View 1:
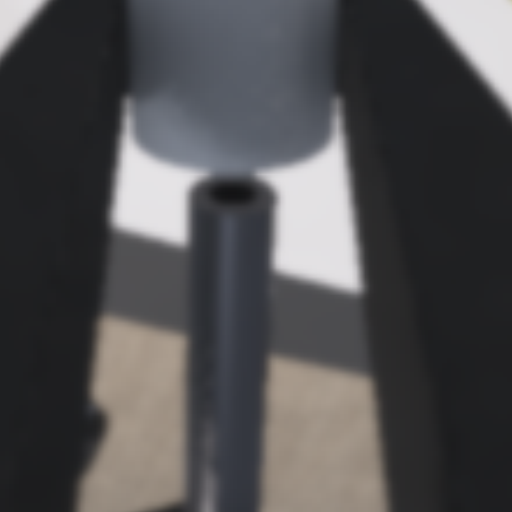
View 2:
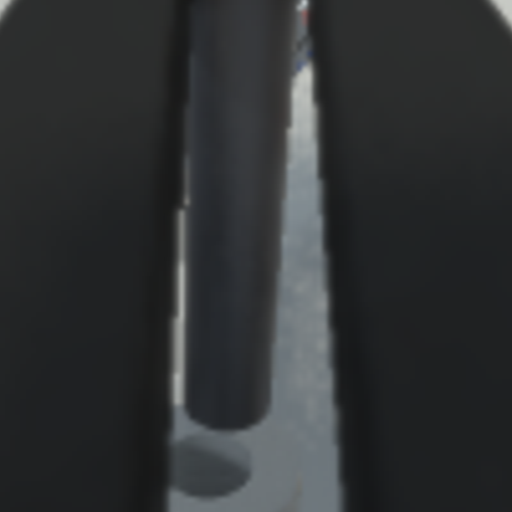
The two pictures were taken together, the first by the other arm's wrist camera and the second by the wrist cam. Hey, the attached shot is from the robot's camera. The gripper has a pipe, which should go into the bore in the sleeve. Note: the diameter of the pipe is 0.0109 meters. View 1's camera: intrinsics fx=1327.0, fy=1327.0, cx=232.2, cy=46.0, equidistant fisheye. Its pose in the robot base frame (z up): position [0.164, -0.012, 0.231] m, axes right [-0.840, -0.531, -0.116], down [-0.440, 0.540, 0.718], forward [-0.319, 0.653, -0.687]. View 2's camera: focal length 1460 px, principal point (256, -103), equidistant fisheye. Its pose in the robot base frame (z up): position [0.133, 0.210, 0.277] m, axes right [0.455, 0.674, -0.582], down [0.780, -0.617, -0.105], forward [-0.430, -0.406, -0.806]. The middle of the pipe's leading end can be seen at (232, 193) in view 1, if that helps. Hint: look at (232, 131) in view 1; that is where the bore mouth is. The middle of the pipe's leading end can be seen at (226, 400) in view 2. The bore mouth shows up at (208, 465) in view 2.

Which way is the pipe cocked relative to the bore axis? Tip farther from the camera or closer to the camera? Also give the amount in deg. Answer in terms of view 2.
0°
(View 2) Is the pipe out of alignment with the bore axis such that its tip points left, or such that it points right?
left
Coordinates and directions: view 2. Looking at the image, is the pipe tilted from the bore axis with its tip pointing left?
yes
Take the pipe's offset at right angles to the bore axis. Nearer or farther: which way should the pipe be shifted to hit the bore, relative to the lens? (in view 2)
Nearer
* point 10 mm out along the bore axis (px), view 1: (232, 209)
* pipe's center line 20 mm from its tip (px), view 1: (228, 331)
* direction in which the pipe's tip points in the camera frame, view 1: [0.03, -0.93, -0.38]
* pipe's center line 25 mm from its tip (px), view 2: (233, 243)
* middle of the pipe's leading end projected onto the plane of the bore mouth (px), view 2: (227, 452)
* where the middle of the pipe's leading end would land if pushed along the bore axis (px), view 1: (232, 120)
